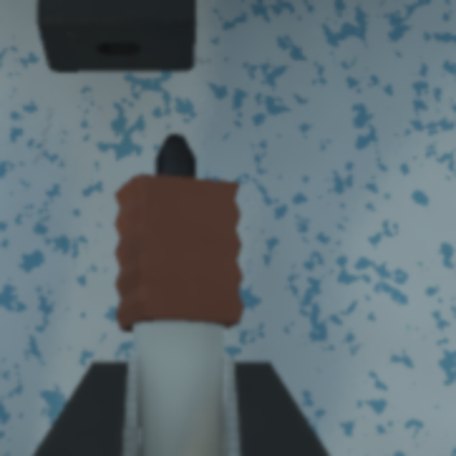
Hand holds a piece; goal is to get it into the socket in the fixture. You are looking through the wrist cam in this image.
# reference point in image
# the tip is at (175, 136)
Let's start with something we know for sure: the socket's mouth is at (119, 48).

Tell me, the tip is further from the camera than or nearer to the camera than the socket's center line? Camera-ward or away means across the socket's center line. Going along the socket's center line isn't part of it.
Further
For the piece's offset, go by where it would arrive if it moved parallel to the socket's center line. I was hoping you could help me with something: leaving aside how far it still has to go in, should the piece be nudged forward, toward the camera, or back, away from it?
forward
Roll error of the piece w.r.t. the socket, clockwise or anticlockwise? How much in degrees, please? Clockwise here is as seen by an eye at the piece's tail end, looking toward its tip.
Can't tell exactly from this view: probably between 36.0 degrees clockwise and 8.0 degrees clockwise. I'd look again from closer, or from another side.
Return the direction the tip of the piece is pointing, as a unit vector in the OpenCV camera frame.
[-0.02, -0.95, 0.32]
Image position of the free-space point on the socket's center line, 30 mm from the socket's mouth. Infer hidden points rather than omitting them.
(117, 332)
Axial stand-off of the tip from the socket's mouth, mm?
8.9 mm
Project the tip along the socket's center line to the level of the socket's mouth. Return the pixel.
(174, 56)
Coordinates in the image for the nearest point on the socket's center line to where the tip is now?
(118, 129)
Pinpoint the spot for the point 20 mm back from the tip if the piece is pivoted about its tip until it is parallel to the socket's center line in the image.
(176, 325)
